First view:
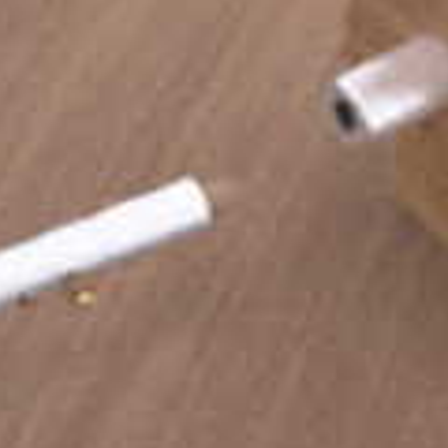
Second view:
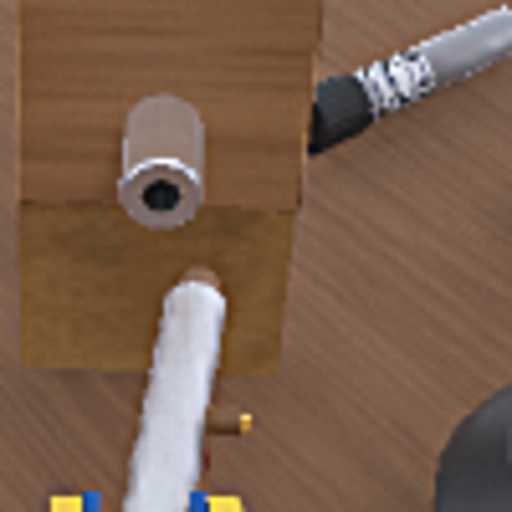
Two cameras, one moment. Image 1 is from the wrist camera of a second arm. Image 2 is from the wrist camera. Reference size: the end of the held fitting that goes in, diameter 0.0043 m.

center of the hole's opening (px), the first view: [344, 116]
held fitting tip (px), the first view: [230, 190]
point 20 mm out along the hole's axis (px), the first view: [234, 172]
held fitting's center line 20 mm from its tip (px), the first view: [99, 242]
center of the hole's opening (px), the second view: [161, 196]
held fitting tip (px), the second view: [199, 282]
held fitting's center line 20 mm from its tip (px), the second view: [181, 382]
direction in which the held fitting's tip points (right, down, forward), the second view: [0.17, -0.65, 0.74]
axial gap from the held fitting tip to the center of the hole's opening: 24.4 mm
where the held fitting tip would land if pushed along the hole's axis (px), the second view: [199, 175]
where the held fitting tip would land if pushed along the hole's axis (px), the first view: [368, 118]
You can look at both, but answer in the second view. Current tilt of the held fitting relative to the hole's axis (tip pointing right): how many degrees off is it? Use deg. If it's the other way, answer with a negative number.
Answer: 6.2
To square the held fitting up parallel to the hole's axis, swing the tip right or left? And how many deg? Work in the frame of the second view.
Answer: 6.2° left
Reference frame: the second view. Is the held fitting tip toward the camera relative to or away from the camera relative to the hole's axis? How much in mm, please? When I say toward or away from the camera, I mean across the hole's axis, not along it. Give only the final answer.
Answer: 3.3 mm toward
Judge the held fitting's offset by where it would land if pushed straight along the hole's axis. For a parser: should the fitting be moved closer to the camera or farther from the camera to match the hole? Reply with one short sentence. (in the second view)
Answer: It should be moved farther from the camera.
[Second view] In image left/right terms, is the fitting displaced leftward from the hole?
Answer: No
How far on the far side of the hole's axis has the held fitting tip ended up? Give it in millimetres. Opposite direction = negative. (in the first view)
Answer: -5.7
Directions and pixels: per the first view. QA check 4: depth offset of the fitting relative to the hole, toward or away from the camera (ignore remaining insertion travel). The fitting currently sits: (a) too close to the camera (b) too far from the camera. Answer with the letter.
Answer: a
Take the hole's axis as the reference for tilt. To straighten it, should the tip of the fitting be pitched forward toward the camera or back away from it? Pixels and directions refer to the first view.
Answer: The tip should be pitched back away from the camera.
